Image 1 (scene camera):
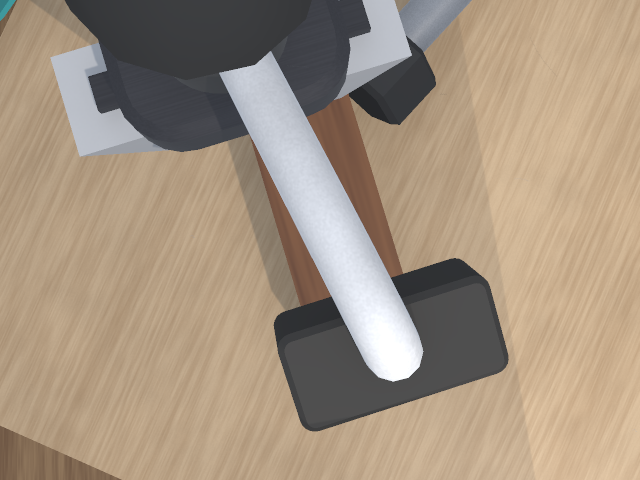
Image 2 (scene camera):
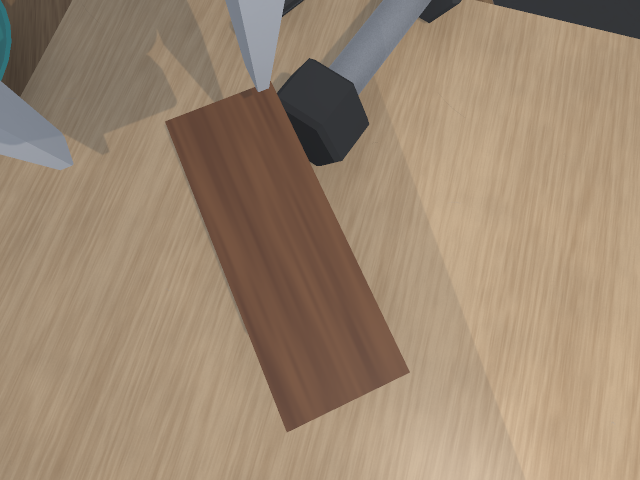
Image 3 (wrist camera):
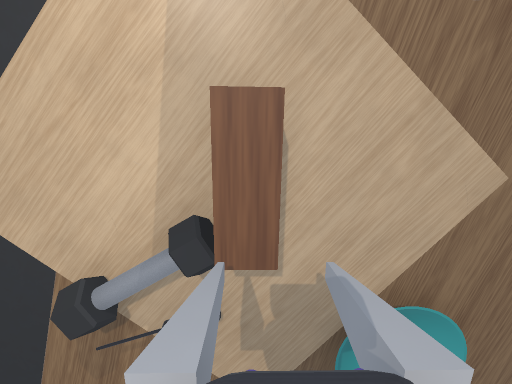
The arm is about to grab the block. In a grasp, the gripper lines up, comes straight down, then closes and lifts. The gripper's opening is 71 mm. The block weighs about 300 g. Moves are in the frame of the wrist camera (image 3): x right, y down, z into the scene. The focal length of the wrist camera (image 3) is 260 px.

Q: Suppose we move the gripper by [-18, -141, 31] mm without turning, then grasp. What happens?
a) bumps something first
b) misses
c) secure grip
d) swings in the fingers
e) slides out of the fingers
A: c
